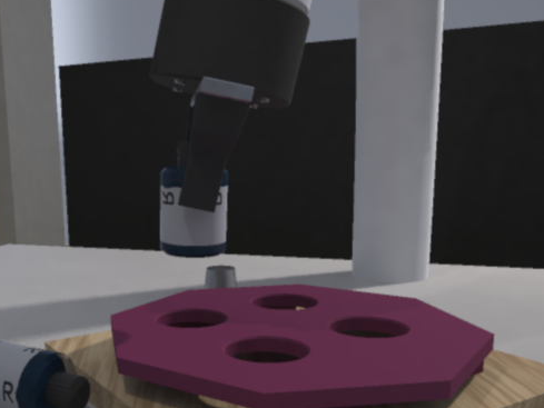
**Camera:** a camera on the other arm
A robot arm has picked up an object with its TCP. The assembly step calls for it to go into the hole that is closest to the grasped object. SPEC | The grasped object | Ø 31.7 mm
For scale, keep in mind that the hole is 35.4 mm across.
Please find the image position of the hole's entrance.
[191, 317]
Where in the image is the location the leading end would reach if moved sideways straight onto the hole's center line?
[190, 250]
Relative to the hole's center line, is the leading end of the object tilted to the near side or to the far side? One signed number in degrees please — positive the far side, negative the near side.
+1
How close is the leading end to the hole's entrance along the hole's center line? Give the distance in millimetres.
35 mm
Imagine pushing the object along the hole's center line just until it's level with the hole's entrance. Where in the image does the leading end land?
[193, 321]
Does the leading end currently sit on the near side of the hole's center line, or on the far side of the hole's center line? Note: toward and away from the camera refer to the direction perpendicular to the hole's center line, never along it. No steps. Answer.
near side
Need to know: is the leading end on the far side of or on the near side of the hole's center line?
near side
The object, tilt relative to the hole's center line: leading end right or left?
left
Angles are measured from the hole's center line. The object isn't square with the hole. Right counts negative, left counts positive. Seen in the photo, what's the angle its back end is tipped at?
-2°
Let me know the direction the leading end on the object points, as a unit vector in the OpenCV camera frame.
[0.00, 0.97, 0.23]
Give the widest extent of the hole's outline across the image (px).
69
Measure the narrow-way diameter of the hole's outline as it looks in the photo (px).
18
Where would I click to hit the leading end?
[192, 252]
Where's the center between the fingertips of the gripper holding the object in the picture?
[193, 205]
